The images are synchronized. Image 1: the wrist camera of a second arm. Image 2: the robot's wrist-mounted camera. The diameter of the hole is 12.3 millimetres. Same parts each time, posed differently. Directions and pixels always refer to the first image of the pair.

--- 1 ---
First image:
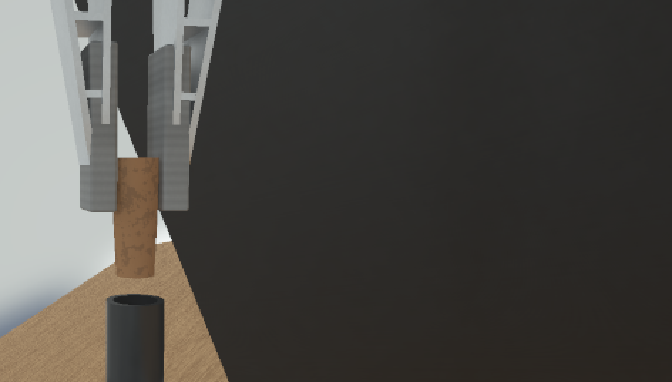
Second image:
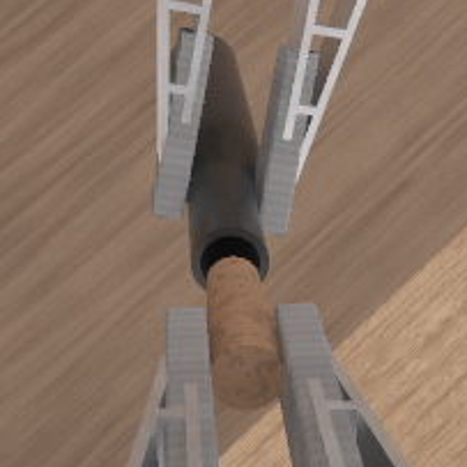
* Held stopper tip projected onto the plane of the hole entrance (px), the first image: (134, 299)
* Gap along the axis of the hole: 6.9 mm

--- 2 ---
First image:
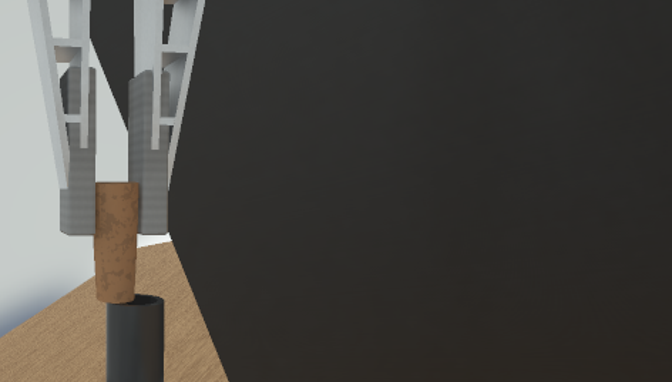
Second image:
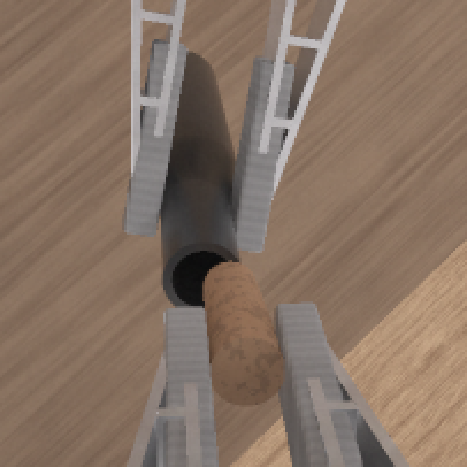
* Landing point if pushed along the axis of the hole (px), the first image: (115, 299)
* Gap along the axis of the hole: 0.3 mm
